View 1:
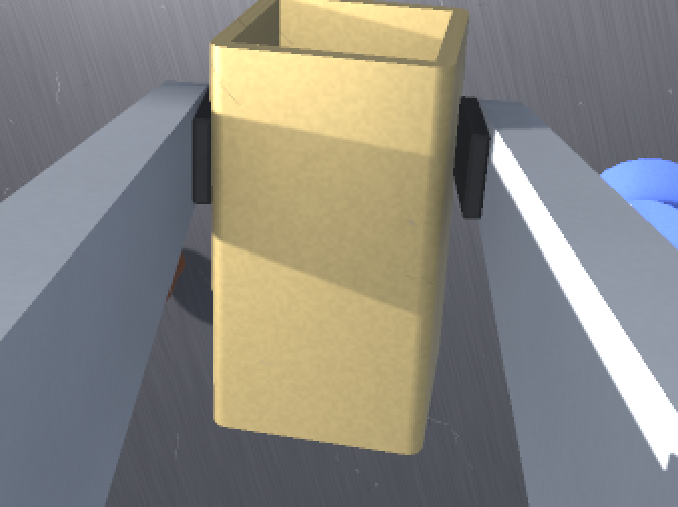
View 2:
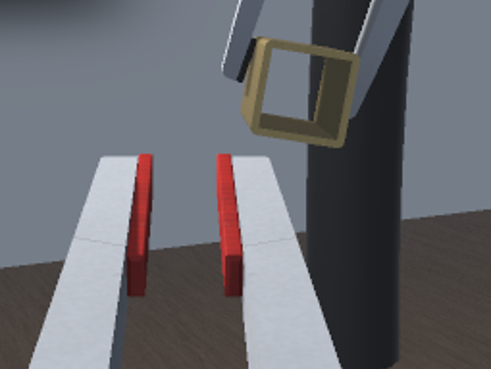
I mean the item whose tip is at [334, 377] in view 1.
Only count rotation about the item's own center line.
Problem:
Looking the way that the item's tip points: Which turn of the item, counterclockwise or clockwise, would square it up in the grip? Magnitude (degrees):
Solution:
Counterclockwise, 9.5°

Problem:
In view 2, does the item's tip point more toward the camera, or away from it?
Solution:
Toward
